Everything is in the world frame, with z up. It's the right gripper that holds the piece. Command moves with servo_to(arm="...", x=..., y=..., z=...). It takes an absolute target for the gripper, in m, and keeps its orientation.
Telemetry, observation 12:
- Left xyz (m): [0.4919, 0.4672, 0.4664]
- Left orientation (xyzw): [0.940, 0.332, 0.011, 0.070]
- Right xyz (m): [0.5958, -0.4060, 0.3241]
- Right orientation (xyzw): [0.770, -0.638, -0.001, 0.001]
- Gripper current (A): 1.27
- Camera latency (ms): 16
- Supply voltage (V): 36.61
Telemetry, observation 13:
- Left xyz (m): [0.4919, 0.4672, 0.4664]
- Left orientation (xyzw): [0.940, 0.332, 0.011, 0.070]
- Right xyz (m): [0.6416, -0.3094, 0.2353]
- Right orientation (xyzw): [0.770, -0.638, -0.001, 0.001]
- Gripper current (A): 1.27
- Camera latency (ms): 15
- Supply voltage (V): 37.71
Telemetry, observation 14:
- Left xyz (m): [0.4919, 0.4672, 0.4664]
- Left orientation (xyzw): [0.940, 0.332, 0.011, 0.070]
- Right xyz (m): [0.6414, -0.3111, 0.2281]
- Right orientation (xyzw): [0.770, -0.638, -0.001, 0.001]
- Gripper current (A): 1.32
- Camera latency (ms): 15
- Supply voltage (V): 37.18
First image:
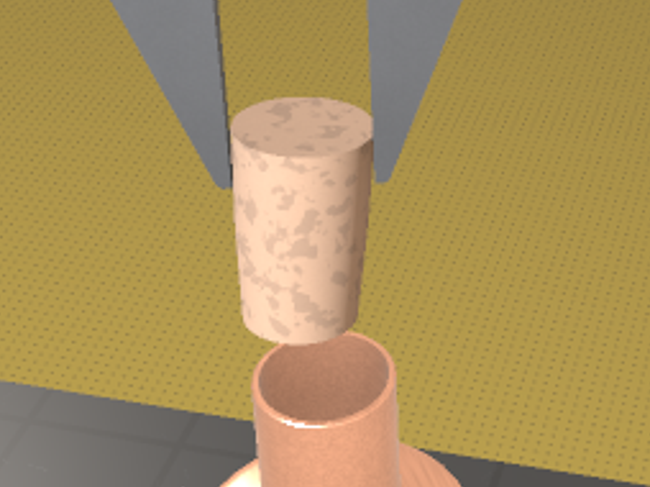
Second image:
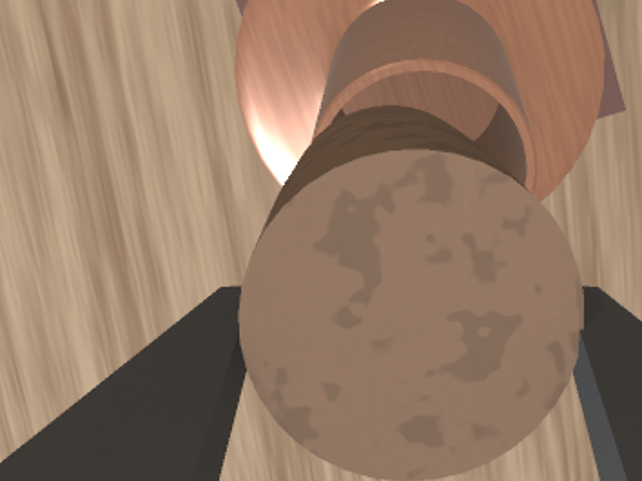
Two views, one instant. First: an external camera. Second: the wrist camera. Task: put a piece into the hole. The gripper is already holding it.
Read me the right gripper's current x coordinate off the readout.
0.6414 m
